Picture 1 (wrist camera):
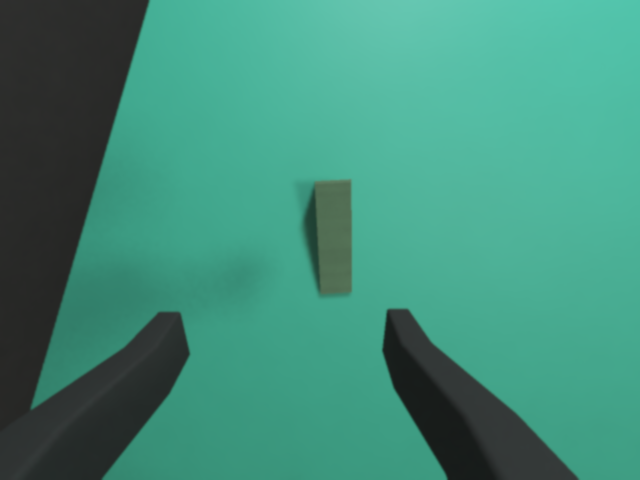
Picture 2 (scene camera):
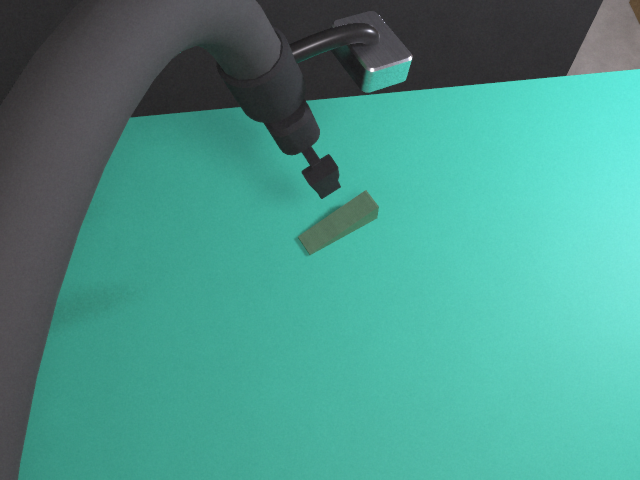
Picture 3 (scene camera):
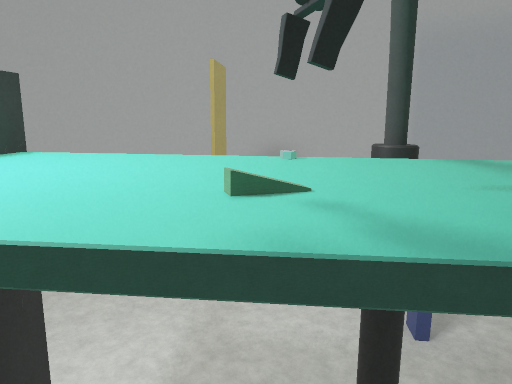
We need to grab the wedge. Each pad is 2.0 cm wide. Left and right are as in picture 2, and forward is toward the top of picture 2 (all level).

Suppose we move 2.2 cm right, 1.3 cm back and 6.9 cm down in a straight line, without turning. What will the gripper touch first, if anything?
Nothing
